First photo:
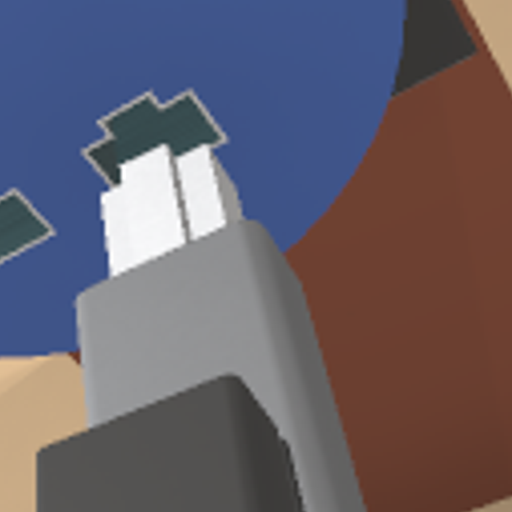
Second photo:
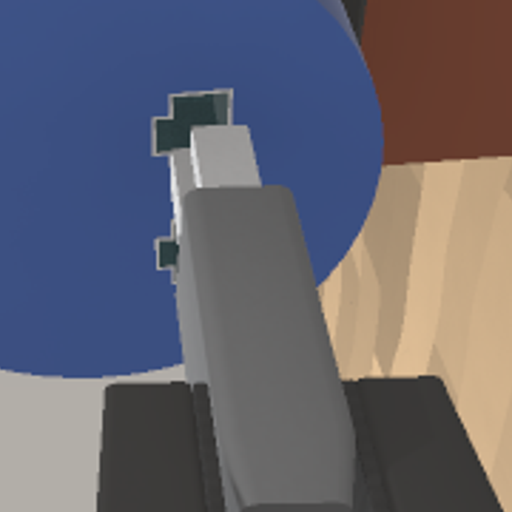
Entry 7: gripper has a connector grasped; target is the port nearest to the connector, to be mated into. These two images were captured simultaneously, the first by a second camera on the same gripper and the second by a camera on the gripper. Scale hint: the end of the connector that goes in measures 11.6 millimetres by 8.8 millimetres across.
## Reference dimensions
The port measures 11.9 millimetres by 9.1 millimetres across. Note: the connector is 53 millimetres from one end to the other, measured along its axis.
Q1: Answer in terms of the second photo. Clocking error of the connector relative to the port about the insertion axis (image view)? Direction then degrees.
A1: CW 3 deg
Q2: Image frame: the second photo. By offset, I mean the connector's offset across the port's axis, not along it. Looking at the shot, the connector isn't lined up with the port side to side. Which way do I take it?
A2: Left
